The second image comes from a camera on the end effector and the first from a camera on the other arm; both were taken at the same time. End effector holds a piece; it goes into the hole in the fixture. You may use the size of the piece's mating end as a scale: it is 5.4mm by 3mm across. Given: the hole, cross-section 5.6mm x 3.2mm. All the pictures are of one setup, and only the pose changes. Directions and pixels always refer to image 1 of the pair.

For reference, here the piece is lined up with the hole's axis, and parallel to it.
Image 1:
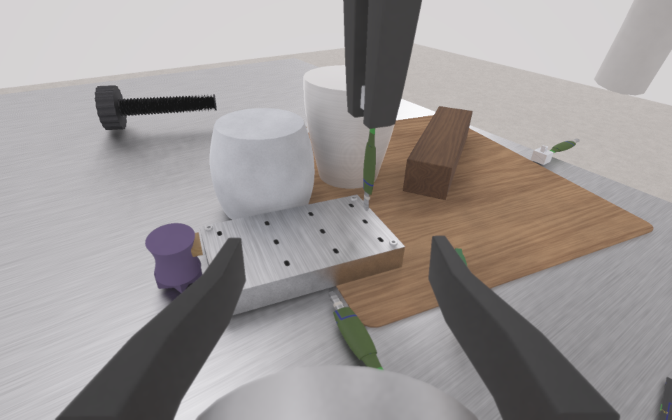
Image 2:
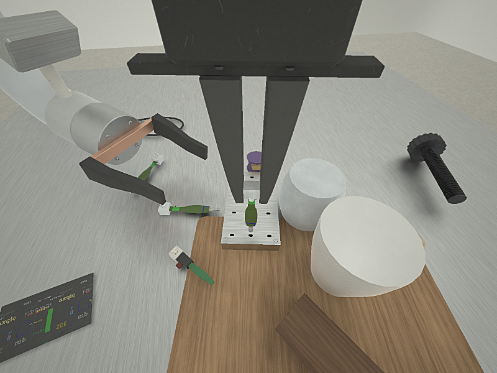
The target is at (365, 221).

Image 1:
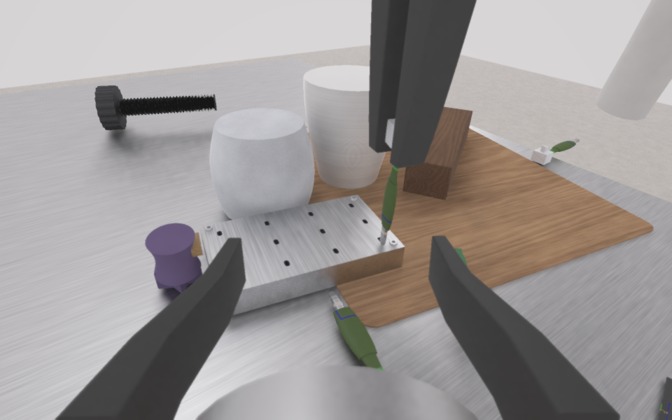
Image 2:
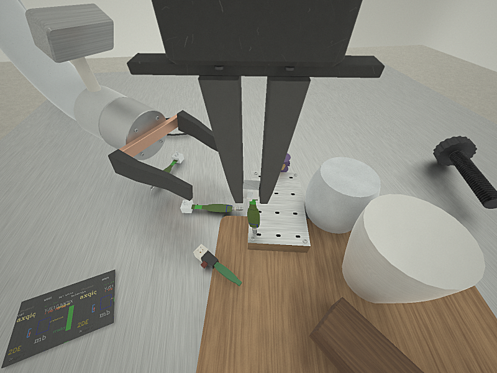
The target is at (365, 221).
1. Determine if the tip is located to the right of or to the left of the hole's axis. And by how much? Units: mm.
Right, 13.0 mm
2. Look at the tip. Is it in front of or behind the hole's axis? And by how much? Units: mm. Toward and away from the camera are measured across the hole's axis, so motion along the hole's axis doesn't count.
In front, 24.3 mm
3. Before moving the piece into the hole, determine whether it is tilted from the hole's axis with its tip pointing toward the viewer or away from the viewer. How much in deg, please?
Away, 3°
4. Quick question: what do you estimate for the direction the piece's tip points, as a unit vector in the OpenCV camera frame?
[-0.06, 0.81, 0.59]

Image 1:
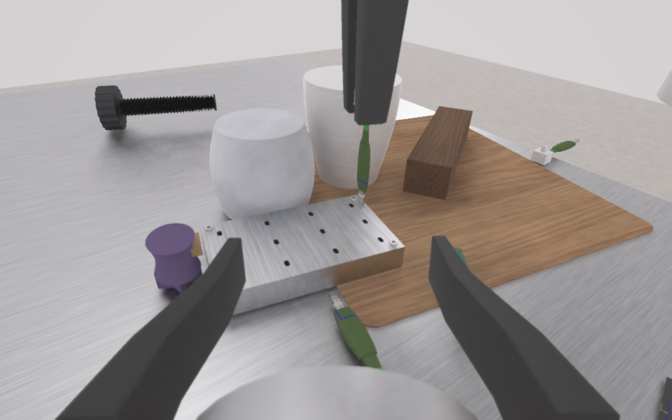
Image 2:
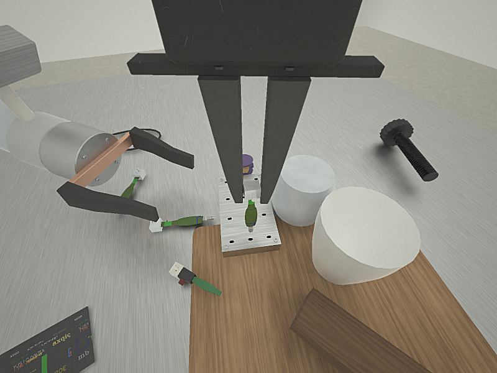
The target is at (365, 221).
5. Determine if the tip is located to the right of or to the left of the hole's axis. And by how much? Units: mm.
Left, 3.9 mm
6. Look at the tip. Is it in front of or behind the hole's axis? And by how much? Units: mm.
In front, 1.1 mm
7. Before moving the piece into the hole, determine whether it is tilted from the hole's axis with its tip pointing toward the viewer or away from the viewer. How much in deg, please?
Toward, 1°
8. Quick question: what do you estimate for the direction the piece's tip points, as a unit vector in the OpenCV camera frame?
[-0.03, 0.85, 0.53]

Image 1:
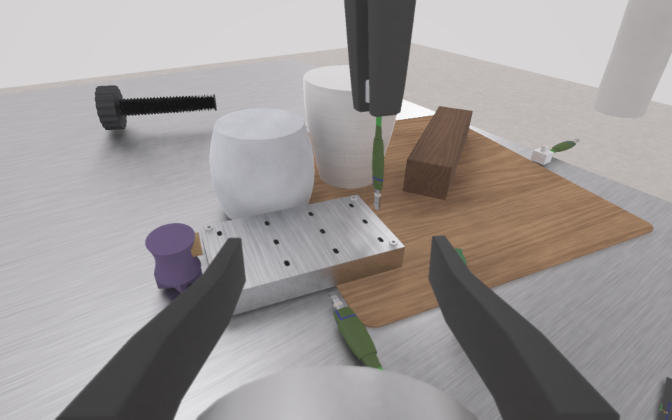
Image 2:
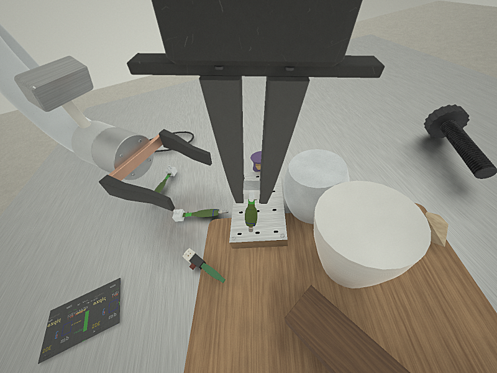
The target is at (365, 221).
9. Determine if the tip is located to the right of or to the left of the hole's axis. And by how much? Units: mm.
Right, 7.6 mm
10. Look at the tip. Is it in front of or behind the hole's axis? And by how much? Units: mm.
In front, 2.8 mm
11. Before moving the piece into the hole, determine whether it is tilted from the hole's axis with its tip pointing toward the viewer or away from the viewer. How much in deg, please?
Toward, 9°
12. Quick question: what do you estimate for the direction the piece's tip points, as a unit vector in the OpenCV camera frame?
[0.02, 0.92, 0.39]

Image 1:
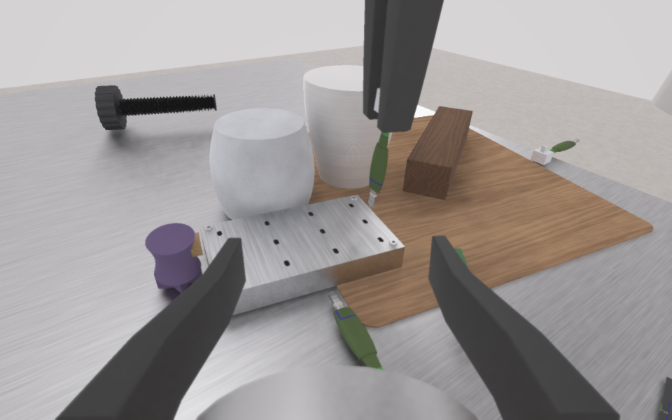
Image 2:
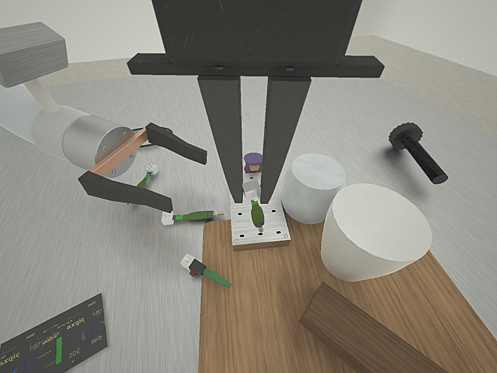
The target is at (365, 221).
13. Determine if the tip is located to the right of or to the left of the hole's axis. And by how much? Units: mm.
Right, 3.2 mm
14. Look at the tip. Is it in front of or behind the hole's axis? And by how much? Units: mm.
Behind, 1.9 mm
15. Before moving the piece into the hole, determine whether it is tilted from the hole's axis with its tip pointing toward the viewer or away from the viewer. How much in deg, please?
Away, 8°
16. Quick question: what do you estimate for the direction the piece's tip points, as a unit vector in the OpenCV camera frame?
[-0.09, 0.75, 0.66]
